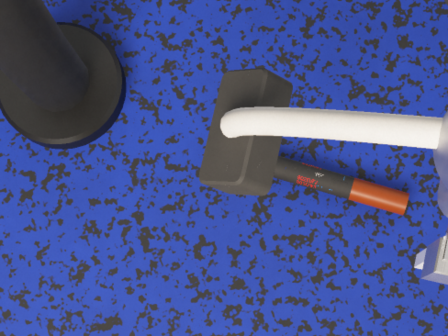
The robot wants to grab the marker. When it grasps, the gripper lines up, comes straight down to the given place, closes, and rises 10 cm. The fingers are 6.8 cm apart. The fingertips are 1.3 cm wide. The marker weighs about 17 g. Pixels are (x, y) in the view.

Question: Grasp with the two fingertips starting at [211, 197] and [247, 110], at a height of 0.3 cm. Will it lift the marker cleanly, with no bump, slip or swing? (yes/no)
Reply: yes
